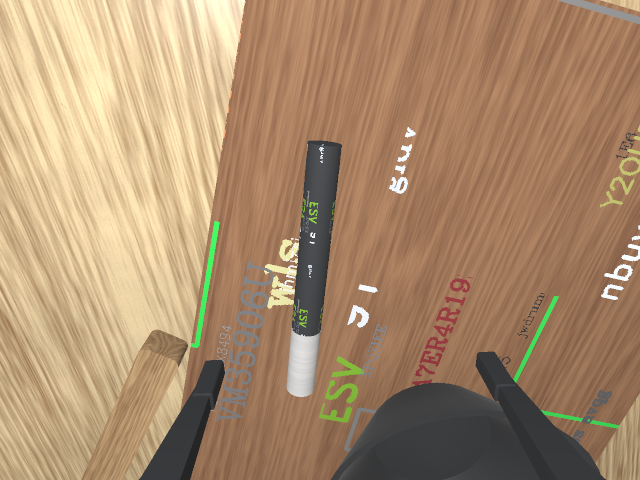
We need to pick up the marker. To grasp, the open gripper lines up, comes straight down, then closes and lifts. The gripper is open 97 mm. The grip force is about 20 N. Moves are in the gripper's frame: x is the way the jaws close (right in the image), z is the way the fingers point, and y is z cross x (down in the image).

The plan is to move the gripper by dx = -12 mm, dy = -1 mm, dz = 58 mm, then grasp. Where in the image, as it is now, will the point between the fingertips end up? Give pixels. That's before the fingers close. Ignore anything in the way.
(317, 290)

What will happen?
It slips out of the fingers as they lift.
